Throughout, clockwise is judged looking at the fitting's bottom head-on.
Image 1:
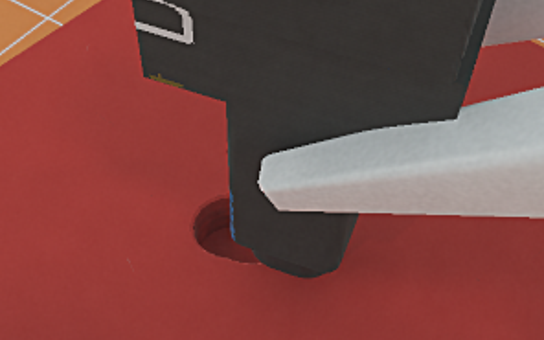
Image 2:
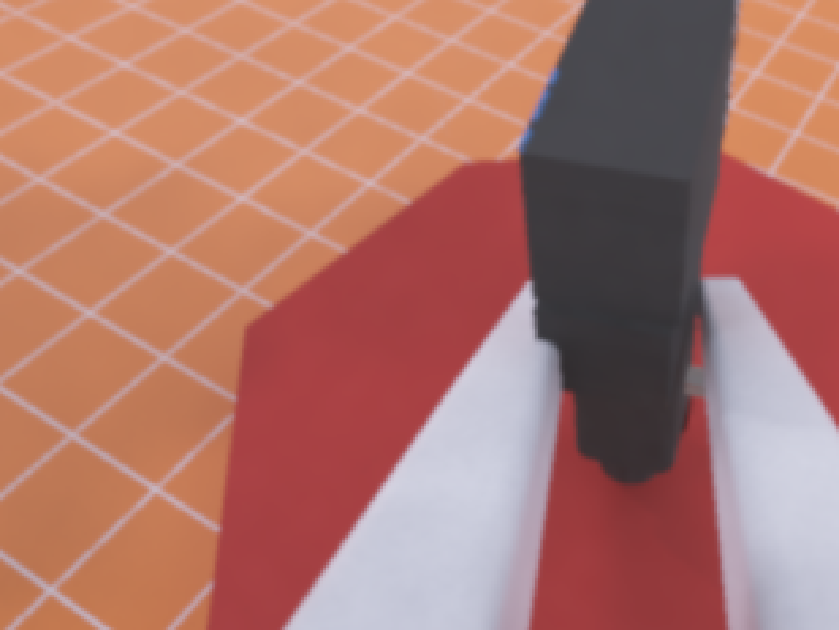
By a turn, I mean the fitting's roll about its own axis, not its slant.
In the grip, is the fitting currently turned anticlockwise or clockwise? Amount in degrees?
12 deg anticlockwise
